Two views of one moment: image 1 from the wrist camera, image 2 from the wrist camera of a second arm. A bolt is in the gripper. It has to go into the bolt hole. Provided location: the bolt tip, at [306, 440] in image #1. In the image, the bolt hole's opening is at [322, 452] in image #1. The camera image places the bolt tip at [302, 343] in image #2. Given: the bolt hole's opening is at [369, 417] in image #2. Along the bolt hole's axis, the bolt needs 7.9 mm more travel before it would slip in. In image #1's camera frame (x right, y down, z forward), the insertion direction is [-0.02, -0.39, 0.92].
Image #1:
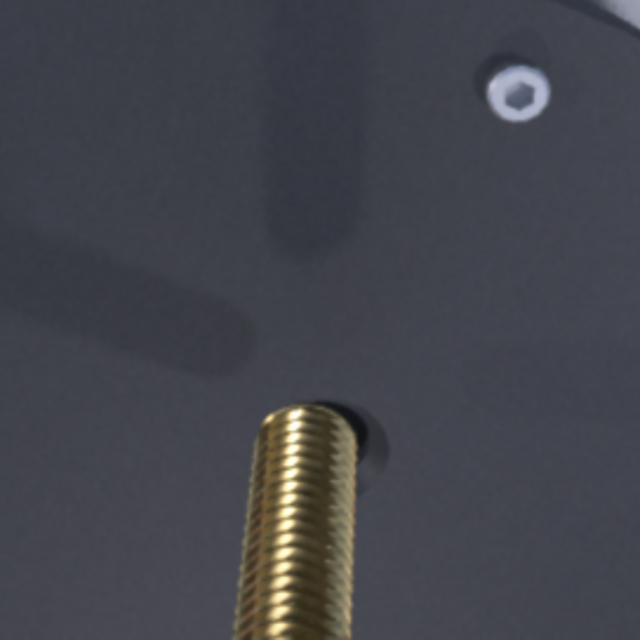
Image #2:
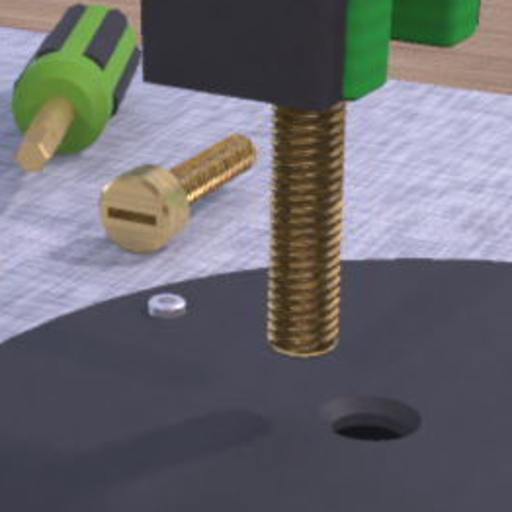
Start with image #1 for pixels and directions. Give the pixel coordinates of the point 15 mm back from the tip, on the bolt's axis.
[295, 588]

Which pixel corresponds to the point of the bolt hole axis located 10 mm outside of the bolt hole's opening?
[326, 538]

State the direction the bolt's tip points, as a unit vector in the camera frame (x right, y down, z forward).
[0.05, -0.40, 0.91]

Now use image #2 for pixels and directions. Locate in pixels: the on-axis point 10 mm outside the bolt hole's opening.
[374, 335]

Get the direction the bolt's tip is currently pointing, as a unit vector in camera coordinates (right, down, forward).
[0.03, 0.88, 0.48]

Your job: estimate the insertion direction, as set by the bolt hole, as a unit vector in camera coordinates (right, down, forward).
[0.01, 0.91, 0.41]

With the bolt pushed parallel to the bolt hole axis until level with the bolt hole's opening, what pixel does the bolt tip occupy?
[299, 406]

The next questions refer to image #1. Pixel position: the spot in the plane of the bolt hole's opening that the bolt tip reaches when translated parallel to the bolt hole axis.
[304, 376]

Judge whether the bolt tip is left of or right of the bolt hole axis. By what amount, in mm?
Left, 1 mm

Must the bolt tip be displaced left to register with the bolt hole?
No

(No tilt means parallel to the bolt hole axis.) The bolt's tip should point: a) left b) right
a

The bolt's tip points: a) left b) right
b

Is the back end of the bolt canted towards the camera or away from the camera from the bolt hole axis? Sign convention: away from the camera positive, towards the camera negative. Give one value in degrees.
1

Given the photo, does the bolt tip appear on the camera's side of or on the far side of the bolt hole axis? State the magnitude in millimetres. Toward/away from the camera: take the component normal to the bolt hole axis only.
Camera's side, 8 mm

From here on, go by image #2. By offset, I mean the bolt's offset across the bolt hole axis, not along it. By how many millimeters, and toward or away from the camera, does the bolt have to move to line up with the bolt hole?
2 mm toward the camera.

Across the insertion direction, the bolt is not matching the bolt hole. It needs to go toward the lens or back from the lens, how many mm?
Toward the lens, 2 mm.
